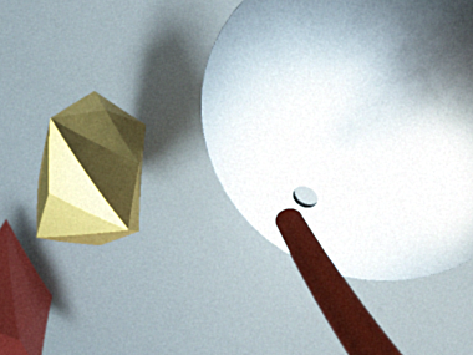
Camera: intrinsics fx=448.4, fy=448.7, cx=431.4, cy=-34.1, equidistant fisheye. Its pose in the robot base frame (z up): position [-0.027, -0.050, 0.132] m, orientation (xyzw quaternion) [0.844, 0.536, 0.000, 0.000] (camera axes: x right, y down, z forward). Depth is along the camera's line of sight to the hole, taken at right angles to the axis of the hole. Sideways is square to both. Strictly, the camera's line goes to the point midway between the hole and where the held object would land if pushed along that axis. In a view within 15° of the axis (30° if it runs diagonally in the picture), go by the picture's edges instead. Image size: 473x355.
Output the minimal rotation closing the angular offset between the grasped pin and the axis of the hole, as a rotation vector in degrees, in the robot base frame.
[29, -13, 0]
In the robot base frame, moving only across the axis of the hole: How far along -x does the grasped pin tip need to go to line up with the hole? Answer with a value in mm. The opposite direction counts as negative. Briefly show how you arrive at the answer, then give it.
Move right ≈ 0.7 mm, along [0.81, 0.58, 0.00]
Move to the far side ≈ 6.3 mm, along [0.58, -0.81, 0.00]
x: 0.7 × 0.81 + 6.3 × 0.58 = 4.2 mm
Answer: -4.2
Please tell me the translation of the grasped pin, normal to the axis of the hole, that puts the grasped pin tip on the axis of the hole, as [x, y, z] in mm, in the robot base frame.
[4.2, -4.7, 0.0]
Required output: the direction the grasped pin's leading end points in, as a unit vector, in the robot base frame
[-0.21, -0.48, -0.85]
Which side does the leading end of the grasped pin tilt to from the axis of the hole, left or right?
Left
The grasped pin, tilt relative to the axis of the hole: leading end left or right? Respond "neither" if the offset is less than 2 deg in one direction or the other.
Left
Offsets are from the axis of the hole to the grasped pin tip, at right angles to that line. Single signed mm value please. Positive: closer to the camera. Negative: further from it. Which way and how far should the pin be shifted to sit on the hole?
-6.3
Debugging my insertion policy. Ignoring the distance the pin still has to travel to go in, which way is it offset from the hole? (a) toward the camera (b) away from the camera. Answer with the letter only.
a
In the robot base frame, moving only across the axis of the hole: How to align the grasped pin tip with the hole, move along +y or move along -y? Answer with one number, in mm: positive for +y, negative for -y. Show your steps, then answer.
Move right ≈ 0.7 mm, along [0.81, 0.58, 0.00]
Move to the far side ≈ 6.3 mm, along [0.58, -0.81, 0.00]
y: 0.7 × 0.58 + 6.3 × -0.81 = -4.7 mm
Answer: -4.7
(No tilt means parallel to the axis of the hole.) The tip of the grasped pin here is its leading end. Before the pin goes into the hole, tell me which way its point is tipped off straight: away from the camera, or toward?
Away
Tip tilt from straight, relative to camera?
17° away from the camera.
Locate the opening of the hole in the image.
[305, 197]
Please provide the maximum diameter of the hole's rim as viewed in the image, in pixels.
28 px
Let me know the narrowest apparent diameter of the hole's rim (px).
22 px
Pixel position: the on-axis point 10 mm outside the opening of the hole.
[295, 215]
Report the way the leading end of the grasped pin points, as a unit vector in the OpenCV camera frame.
[-0.53, 0.01, 0.85]
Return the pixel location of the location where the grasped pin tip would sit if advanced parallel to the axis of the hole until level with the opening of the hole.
[312, 179]
